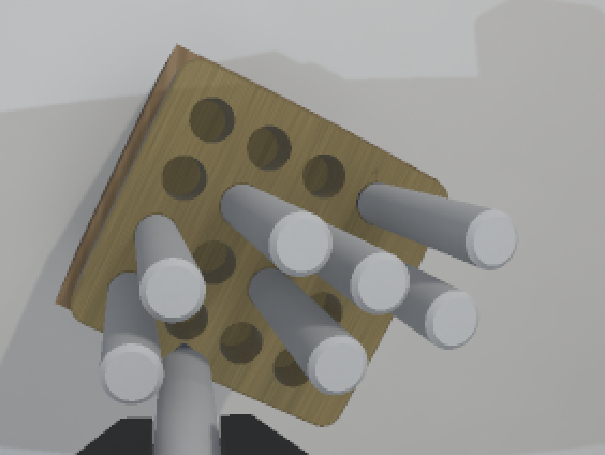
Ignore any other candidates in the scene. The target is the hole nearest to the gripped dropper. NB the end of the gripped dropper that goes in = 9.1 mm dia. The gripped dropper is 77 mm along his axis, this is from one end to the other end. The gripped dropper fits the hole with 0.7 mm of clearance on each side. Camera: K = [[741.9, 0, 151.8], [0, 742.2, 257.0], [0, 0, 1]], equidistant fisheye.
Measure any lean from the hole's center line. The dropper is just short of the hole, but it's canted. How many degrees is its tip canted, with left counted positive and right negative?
-4°
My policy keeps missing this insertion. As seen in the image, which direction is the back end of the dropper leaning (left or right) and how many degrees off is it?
Left, 4 degrees
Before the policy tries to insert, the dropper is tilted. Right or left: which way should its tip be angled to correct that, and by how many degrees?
Left, 4 degrees
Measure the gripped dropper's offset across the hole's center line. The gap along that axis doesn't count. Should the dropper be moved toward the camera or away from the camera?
toward the camera
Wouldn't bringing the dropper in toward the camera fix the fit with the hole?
Yes
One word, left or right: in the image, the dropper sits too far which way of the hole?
left
